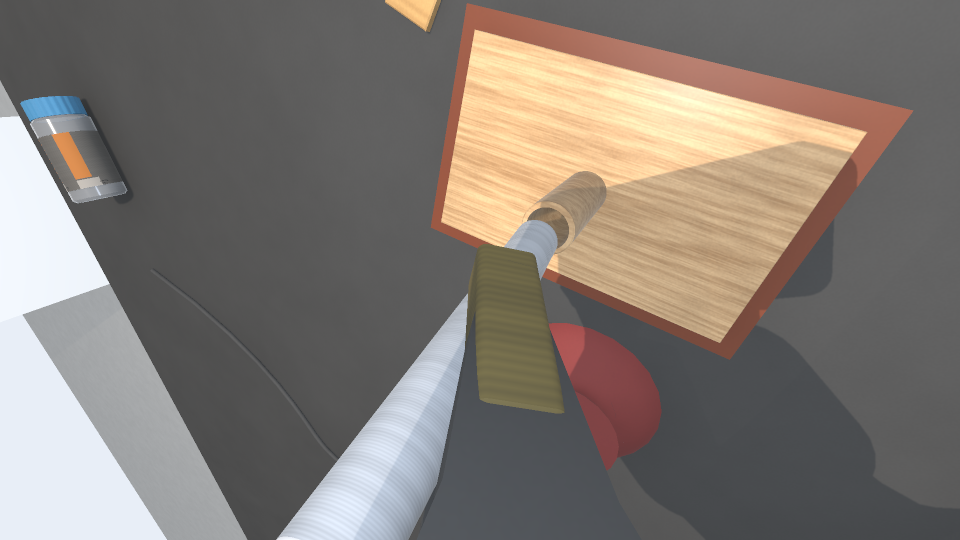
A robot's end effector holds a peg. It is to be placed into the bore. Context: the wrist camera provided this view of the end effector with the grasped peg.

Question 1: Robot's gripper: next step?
Tilt the peg's back end 6° left and 3° up in the image, pivoting on its tip. Then slide it straight in.
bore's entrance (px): (547, 229)
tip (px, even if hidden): (537, 238)
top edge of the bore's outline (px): (548, 207)
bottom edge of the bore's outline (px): (545, 249)
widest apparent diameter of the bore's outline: 45 px
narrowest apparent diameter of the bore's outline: 41 px
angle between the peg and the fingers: 21°
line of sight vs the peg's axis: 27°
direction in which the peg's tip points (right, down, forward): [0.36, -0.45, 0.82]
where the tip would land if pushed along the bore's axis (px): (545, 230)
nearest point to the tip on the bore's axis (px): (538, 237)
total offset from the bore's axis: 0.5 mm
